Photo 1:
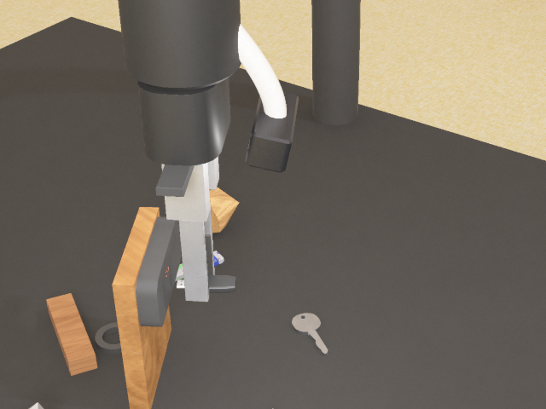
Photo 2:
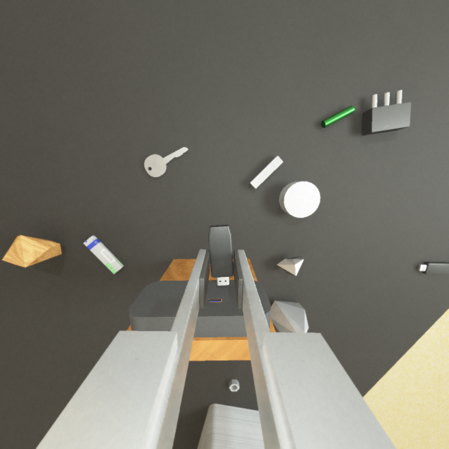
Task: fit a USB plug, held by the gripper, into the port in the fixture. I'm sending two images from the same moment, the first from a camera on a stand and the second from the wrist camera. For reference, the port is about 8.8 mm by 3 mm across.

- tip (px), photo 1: x=177, y=284
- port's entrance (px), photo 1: x=167, y=271
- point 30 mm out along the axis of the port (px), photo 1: x=209, y=272
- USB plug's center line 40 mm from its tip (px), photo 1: x=234, y=284
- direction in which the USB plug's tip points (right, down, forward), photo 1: [-1.00, 0.00, 0.04]
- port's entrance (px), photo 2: x=214, y=300
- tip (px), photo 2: x=223, y=284
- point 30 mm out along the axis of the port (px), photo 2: x=213, y=257
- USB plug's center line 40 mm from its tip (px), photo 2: x=219, y=227
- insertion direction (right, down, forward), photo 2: [0.01, 0.98, 0.22]
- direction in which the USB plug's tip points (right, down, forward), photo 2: [0.06, 0.97, 0.22]
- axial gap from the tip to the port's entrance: 8 mm
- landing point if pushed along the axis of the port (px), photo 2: x=223, y=294
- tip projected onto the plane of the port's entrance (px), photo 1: x=166, y=283
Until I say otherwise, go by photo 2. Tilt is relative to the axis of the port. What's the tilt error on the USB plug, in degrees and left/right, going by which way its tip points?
3° right
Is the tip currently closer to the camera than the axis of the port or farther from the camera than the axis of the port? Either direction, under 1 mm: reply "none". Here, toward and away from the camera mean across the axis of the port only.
farther
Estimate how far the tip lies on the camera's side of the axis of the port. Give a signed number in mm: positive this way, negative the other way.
-6
